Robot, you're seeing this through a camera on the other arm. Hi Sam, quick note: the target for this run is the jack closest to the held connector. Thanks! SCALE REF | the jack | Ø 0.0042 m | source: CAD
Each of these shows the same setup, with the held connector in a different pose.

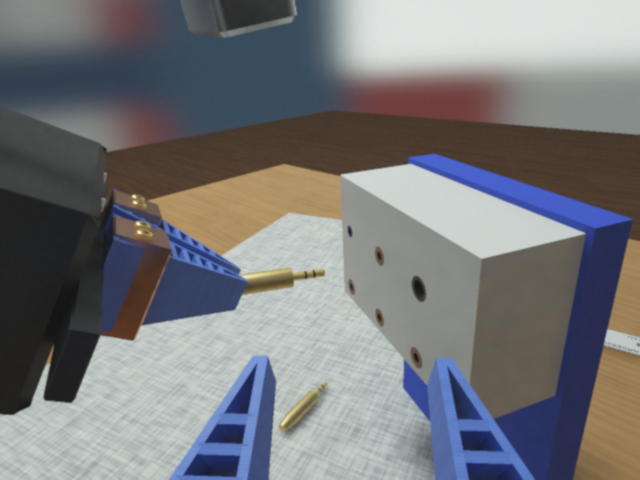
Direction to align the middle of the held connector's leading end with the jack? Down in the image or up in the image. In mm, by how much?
1.7 mm up
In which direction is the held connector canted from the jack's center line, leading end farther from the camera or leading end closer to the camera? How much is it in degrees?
2° closer
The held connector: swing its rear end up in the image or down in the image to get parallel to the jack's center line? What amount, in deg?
4° down

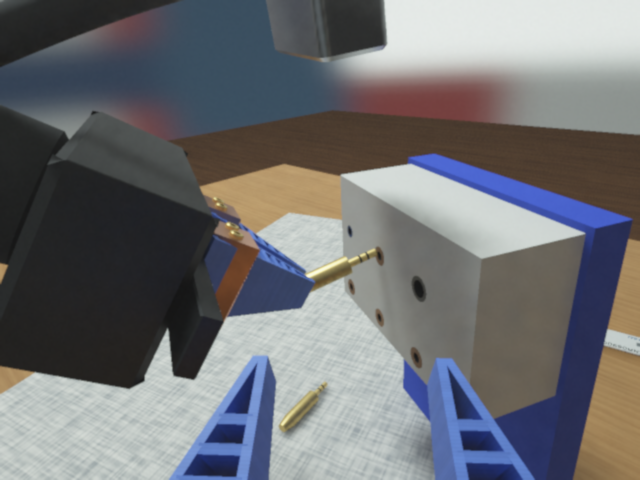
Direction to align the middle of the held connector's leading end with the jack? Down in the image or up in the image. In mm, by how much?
2.1 mm down
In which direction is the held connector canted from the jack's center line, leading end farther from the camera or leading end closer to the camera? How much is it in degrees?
7° closer
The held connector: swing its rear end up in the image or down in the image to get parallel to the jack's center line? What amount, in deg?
12° up

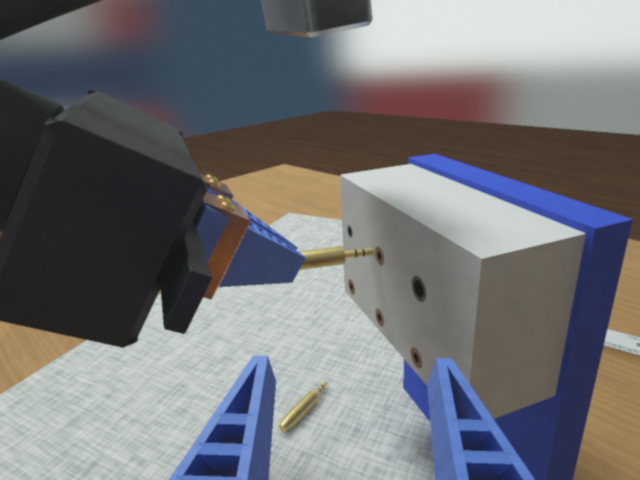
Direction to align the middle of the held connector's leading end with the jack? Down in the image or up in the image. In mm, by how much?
2.6 mm down
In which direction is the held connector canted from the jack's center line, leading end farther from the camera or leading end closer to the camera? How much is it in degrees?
6° closer
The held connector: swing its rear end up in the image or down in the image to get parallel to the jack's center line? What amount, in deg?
5° down

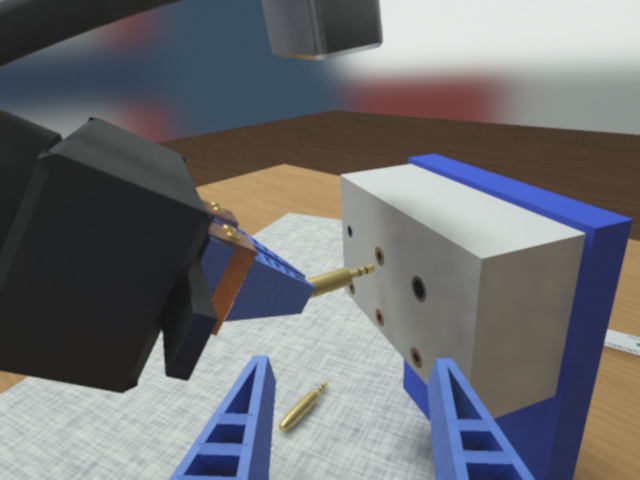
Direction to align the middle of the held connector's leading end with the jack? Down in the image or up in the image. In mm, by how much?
4.5 mm up
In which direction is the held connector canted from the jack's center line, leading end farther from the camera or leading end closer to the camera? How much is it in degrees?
7° farther
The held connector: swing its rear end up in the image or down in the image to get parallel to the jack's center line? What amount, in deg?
4° up

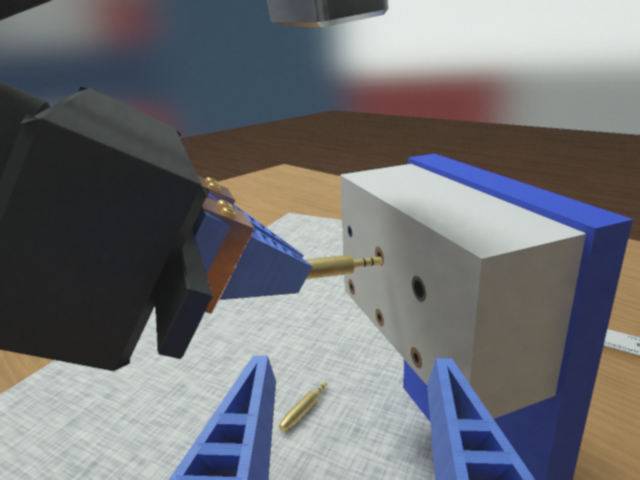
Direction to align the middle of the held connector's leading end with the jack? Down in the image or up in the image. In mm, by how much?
2.1 mm up
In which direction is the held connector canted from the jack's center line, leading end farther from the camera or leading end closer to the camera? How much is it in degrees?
1° closer
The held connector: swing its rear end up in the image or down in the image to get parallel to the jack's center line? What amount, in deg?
5° down

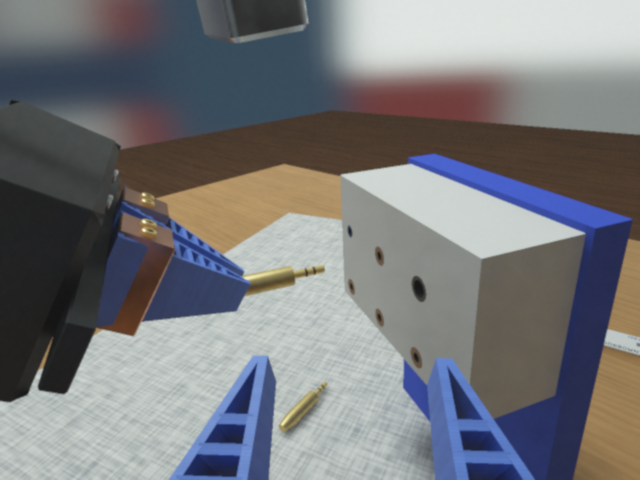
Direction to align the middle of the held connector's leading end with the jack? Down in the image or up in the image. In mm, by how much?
0.1 mm up
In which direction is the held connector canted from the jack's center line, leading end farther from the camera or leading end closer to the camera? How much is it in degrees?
0°
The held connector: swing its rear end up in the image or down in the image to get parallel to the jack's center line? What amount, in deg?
0°

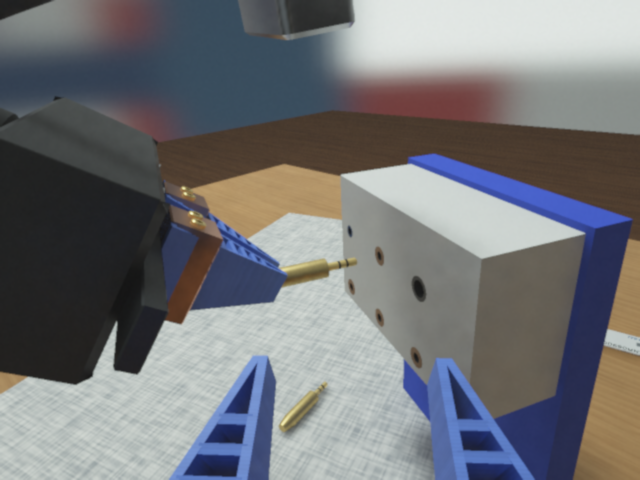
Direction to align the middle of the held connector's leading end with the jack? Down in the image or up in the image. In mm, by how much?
0.0 mm
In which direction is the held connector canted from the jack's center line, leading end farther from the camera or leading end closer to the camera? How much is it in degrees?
0°
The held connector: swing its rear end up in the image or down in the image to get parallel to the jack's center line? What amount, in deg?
0°

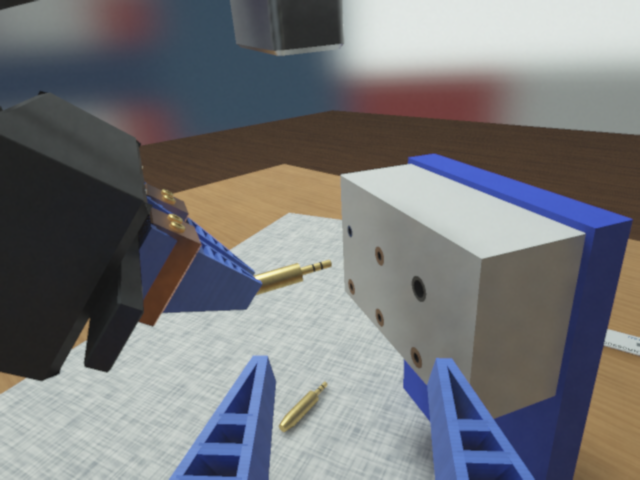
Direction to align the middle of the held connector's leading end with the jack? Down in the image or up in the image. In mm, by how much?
1.5 mm down
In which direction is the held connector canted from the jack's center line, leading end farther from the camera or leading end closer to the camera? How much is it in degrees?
4° closer
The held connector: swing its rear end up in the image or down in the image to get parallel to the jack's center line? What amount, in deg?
4° up
